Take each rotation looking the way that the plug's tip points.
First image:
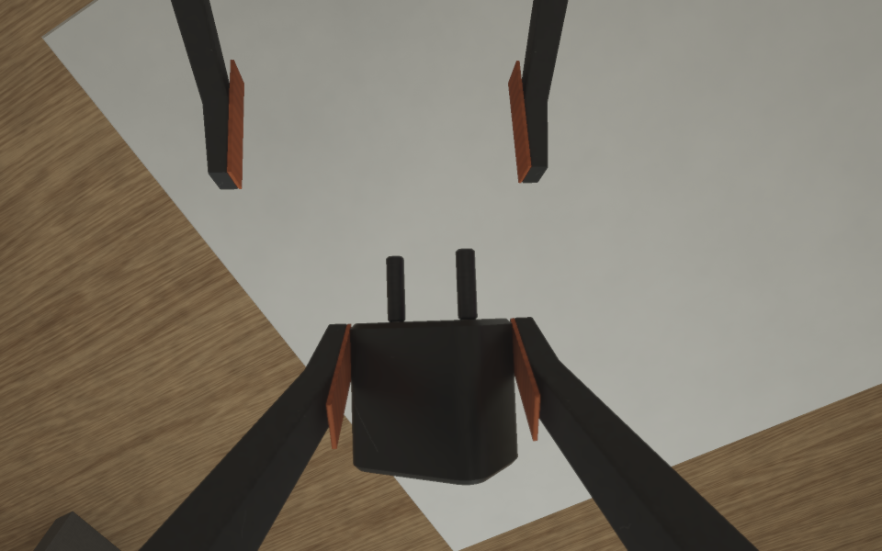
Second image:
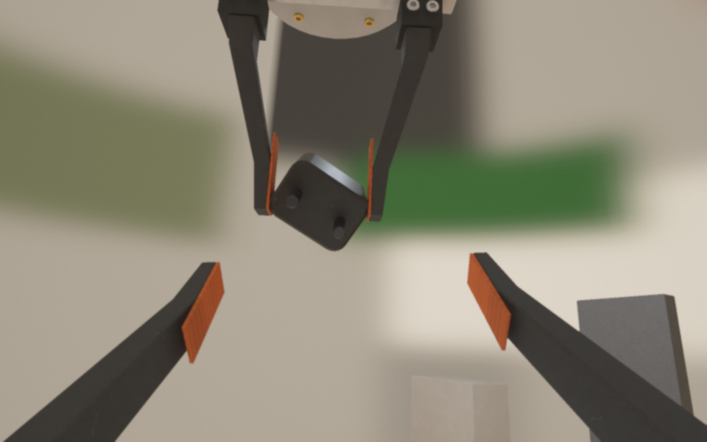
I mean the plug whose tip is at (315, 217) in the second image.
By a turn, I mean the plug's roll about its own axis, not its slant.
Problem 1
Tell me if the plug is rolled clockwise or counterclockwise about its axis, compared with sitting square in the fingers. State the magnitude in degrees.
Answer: 31.0 degrees counterclockwise
